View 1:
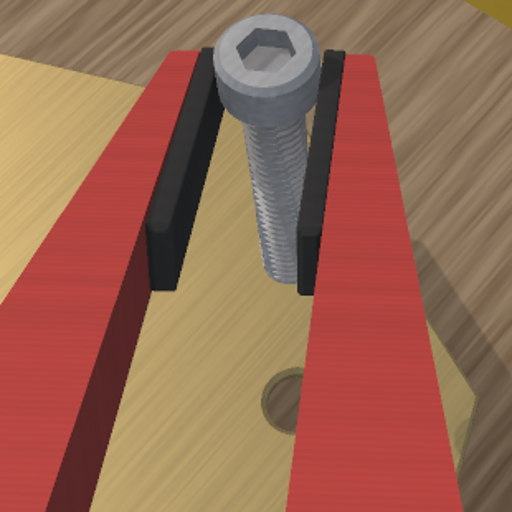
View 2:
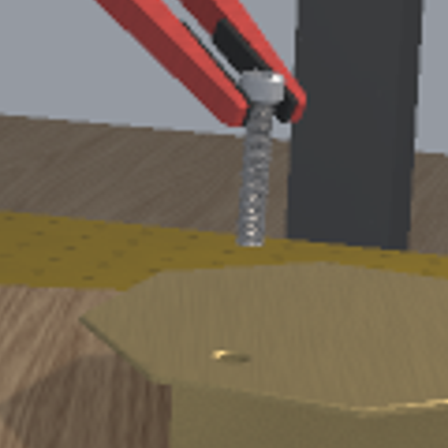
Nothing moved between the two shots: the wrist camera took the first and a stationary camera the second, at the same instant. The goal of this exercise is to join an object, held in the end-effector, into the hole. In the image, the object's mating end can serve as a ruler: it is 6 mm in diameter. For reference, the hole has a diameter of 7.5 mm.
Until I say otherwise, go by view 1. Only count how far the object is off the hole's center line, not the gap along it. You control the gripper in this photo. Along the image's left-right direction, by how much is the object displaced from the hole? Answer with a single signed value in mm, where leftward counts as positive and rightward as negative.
-1.2 mm
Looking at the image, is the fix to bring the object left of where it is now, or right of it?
The fix is to bring it left.
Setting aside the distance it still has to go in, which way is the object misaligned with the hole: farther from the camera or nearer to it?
Farther
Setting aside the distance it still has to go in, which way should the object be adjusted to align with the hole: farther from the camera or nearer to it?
Nearer
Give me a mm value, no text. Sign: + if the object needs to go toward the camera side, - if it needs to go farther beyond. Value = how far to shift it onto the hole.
4.8
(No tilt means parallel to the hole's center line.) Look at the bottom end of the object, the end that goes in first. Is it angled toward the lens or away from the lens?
toward
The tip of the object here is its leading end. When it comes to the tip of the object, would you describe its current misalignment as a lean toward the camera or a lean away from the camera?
Toward
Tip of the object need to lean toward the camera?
No
